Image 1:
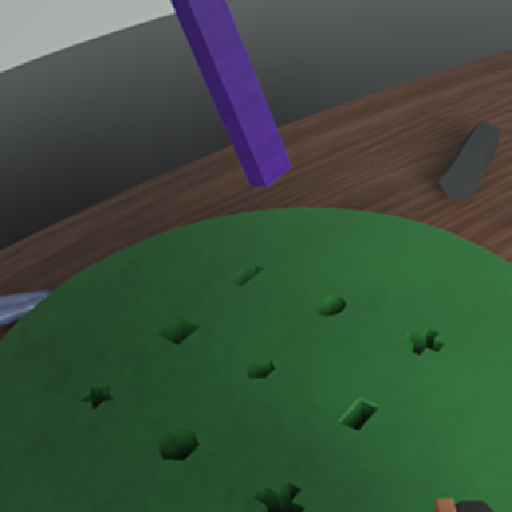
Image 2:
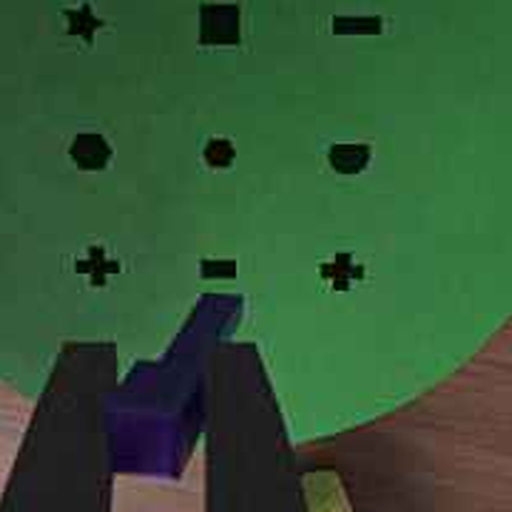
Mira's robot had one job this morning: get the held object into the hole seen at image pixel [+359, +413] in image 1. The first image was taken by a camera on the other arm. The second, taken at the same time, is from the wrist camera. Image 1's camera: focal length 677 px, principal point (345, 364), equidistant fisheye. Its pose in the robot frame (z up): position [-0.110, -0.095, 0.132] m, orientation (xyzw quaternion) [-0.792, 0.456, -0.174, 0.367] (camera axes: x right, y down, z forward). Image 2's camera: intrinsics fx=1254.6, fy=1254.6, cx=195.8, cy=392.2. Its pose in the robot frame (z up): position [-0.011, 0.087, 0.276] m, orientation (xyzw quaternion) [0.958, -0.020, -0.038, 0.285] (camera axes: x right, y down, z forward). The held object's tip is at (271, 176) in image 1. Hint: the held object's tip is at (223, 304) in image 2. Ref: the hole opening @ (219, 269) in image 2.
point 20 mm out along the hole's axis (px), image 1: (354, 340)
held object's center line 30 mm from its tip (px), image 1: (208, 24)
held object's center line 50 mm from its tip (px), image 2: (164, 404)
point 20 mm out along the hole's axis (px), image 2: (214, 313)
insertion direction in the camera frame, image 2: [0.06, -0.55, 0.84]
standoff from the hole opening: 48.7 mm
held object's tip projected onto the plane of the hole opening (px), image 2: (233, 193)
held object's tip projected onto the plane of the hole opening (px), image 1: (298, 374)
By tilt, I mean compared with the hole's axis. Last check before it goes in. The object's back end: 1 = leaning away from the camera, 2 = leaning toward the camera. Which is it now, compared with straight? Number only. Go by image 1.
1
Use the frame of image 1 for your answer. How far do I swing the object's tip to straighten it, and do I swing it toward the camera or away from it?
2°, away from the camera
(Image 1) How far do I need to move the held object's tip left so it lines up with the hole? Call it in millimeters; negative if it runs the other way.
-12.0
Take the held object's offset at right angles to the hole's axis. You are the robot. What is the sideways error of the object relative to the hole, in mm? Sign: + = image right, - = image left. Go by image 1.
-12.0 mm
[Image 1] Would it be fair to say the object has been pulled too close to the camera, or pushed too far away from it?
pushed
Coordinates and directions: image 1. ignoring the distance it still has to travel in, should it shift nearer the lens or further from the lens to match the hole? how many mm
nearer the lens, 14.0 mm
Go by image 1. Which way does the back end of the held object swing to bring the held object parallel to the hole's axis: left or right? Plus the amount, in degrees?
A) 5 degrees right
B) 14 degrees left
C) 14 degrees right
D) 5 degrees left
C
